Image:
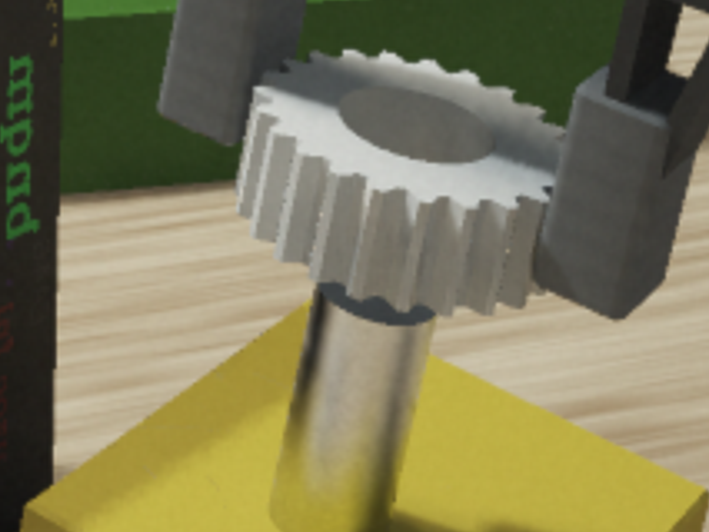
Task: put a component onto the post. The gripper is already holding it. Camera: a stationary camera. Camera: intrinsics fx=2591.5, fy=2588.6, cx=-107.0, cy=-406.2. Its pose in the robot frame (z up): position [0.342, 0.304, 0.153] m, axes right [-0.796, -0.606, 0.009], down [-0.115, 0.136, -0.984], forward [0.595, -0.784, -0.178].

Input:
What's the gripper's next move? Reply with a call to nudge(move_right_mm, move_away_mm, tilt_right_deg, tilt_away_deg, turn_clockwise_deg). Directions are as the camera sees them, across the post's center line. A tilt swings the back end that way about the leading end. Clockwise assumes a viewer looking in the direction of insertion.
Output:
nudge(-0.2, 0.9, 0, 0, 0)
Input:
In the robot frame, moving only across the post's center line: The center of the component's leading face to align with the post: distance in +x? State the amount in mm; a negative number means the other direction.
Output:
1
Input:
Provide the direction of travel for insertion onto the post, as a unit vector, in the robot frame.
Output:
[0.17, 0.00, -0.99]
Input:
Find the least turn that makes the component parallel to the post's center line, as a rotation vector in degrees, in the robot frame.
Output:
[0, 0, 0]
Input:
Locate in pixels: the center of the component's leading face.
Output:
(394, 228)
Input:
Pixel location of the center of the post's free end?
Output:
(377, 291)
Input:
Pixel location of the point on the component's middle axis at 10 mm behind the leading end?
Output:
(415, 129)
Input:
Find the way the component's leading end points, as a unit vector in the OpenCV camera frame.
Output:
[-0.14, 0.95, 0.27]
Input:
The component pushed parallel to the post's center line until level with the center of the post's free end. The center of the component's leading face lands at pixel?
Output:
(379, 296)
